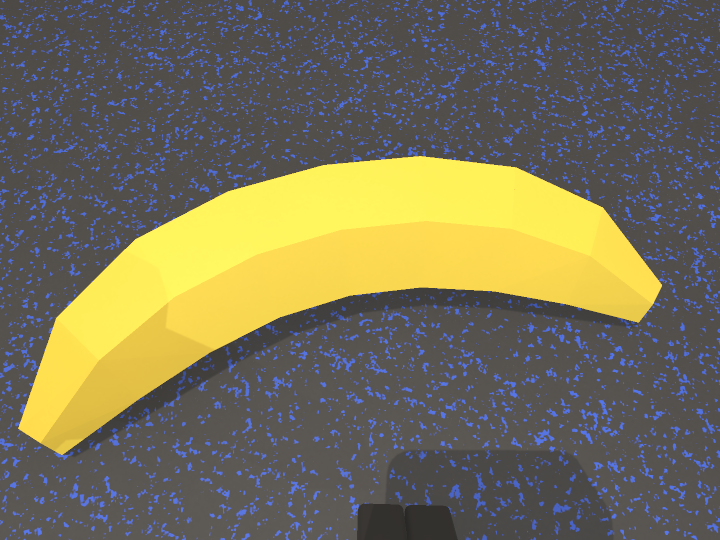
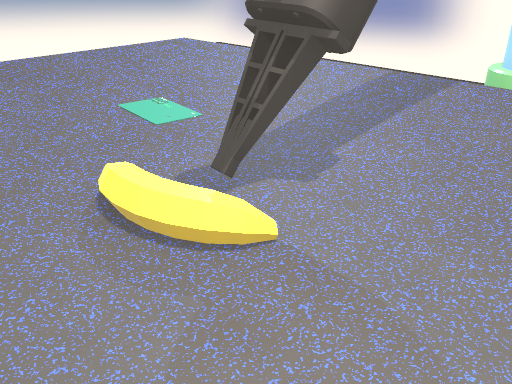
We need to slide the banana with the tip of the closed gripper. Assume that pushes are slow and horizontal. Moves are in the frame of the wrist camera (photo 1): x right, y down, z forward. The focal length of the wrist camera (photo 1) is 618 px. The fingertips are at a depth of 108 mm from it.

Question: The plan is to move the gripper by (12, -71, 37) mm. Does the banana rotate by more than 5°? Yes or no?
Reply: Yes
